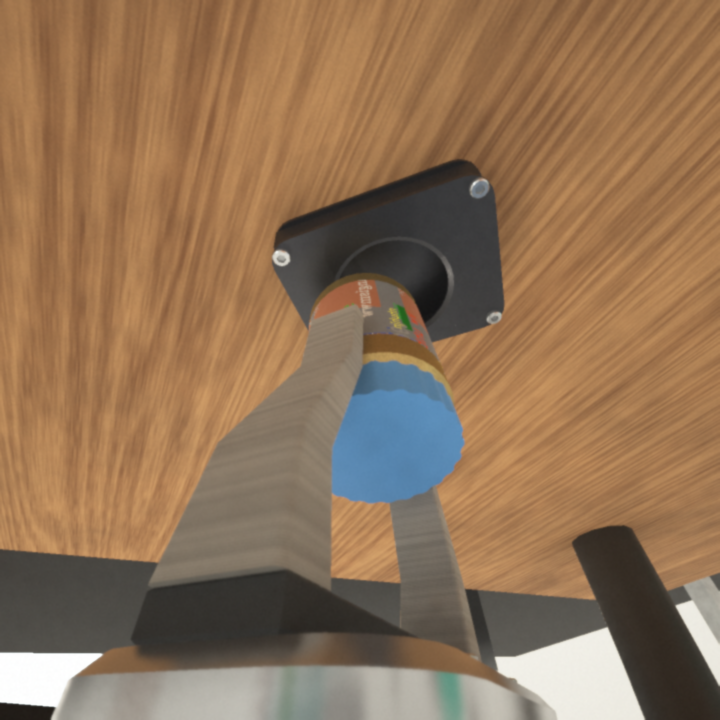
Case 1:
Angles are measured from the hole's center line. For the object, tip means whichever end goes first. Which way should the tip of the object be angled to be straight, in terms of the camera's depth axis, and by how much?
Toward the camera, 10°
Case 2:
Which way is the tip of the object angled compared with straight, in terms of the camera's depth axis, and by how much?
Away from the camera, 10°
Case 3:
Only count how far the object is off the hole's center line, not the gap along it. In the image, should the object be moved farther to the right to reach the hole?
Yes
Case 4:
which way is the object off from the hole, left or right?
left
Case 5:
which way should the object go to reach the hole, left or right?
right
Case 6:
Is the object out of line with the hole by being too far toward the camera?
No
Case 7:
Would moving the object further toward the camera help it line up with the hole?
Yes
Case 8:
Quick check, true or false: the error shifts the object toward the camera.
False
